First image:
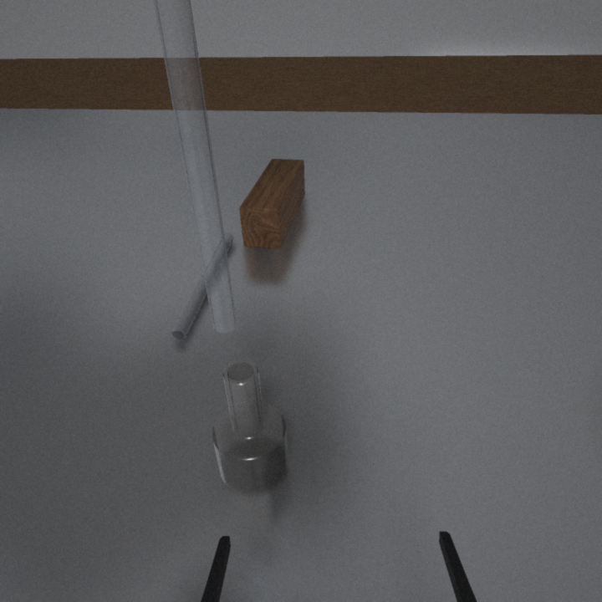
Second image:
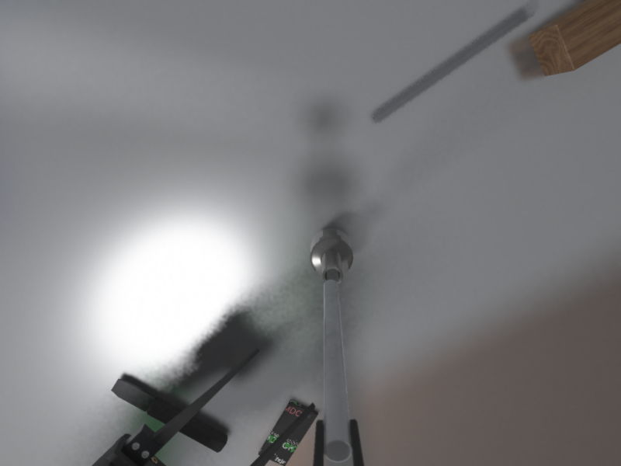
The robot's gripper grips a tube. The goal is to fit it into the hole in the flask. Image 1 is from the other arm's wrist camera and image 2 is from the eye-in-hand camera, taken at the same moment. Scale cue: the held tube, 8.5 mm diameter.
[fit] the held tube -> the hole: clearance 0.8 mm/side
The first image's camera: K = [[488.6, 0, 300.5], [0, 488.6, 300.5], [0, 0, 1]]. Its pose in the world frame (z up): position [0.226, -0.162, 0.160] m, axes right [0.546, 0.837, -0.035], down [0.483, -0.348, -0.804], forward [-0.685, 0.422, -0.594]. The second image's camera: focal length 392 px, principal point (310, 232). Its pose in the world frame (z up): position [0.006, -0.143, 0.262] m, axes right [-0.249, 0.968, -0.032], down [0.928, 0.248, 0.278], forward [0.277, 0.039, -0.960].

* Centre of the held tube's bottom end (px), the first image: (225, 325)
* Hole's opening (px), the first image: (240, 371)
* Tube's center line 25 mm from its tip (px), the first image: (215, 266)
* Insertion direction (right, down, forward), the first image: [0.03, 0.80, 0.59]
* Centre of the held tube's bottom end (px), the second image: (330, 286)
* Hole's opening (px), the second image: (332, 275)
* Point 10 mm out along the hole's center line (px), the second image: (332, 282)
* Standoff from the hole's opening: 22.4 mm
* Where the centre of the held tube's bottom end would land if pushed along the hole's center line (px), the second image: (330, 271)
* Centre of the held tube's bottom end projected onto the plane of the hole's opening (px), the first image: (232, 370)
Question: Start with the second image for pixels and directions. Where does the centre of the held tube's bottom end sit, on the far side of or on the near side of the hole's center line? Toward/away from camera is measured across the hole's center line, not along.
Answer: Near side
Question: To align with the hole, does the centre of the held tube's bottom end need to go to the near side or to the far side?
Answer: Far side
